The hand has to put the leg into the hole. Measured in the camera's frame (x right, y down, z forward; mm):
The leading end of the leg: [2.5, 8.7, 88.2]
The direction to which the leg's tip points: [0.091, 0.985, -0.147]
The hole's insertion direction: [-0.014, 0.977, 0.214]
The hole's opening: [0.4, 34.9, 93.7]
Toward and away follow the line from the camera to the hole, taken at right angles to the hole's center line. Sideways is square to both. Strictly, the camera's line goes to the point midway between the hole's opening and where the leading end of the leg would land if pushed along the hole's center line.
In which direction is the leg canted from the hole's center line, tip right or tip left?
Right
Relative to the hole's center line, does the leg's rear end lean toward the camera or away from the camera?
Away
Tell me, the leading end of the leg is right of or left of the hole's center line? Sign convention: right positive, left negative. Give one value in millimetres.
2
